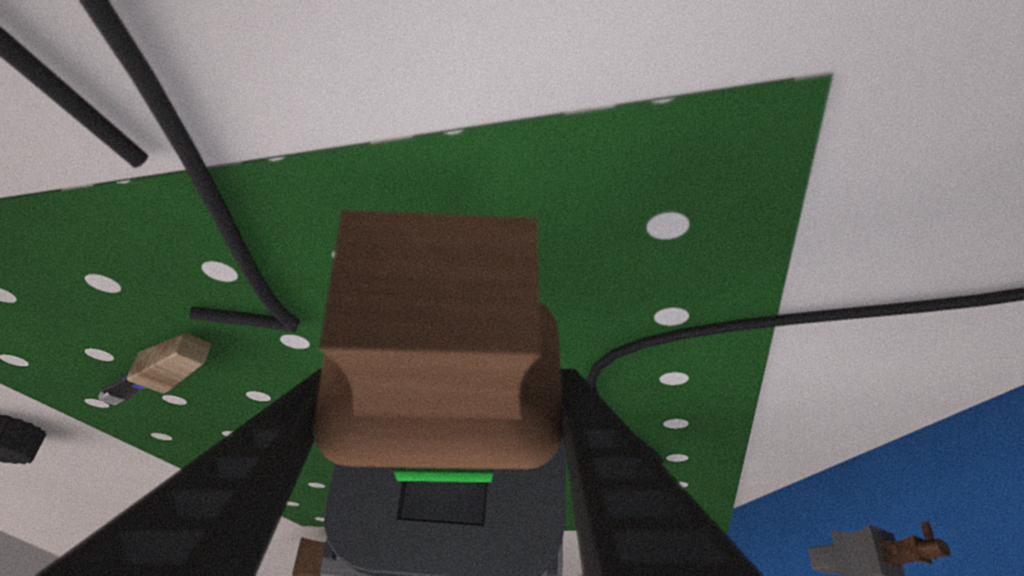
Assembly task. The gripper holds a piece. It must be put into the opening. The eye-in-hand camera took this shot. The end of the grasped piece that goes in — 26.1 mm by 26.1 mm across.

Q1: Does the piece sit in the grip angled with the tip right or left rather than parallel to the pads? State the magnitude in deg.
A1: Left, 3.6 degrees

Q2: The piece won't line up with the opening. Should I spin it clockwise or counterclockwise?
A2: Spin it 4.0° clockwise.

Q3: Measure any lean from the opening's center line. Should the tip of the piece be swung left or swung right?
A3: It should be swung right.

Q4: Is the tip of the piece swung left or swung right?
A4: It's swung left.

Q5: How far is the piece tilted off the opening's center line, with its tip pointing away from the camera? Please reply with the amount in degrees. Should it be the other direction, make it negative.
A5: 5.5

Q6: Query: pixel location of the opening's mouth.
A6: x=445, y=478

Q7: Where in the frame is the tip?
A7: x=446, y=436

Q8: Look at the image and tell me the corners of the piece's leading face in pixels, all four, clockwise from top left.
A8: x=407, y=394, x=489, y=396, x=488, y=480, x=400, y=479

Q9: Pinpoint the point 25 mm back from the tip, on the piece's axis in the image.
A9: x=444, y=409

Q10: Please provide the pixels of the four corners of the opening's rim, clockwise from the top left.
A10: x=412, y=437, x=488, y=442, x=481, y=522, x=399, y=516

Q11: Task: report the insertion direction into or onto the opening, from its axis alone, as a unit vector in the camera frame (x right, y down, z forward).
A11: [0.00, 0.55, 0.83]

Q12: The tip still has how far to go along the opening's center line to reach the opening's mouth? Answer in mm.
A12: 38.8 mm

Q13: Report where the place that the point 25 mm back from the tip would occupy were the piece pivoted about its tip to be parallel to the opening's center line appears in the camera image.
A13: x=439, y=402

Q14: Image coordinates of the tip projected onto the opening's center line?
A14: x=434, y=438

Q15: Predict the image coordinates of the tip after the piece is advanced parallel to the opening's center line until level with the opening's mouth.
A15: x=455, y=476
